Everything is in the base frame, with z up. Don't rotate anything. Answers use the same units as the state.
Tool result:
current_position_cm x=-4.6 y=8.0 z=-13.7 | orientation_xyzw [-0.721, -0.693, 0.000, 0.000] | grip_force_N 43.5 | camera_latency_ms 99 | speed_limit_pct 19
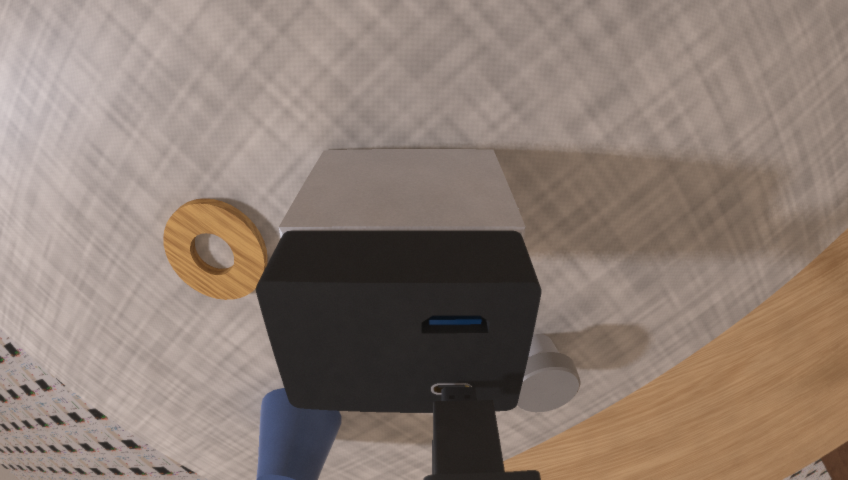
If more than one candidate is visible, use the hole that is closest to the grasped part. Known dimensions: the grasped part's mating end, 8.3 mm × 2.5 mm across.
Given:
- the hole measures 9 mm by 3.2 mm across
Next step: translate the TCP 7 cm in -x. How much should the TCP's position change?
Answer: x=-7.0 y=0.0 z=0.0
